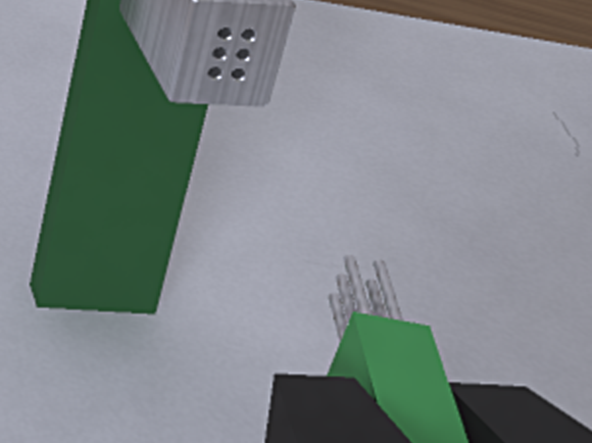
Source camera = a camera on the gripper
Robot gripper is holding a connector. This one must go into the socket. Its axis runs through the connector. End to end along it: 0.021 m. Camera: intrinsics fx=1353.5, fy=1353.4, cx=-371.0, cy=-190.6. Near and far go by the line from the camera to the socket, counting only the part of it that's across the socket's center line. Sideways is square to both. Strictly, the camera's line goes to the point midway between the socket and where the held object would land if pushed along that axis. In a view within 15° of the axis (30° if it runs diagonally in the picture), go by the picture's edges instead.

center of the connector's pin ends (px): (356, 280)
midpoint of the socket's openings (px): (231, 54)
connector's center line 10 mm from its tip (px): (381, 371)
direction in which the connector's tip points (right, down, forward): [0.23, -0.49, 0.84]
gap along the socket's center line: 28.1 mm
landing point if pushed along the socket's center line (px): (241, 99)

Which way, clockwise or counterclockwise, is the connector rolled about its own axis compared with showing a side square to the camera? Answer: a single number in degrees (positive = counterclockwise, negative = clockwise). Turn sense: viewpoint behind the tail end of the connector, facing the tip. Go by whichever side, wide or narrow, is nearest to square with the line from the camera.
-25

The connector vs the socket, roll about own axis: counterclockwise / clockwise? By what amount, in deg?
counterclockwise, 1°

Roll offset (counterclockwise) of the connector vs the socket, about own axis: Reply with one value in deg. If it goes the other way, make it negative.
1

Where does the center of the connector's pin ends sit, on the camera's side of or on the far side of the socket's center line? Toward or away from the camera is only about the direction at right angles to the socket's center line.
far side

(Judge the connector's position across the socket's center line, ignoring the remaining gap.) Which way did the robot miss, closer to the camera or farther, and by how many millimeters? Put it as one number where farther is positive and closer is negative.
+5.9 mm

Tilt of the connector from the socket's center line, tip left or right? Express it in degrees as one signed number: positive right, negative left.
13

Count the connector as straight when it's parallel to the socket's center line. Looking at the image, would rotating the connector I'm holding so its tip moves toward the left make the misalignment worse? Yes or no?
No
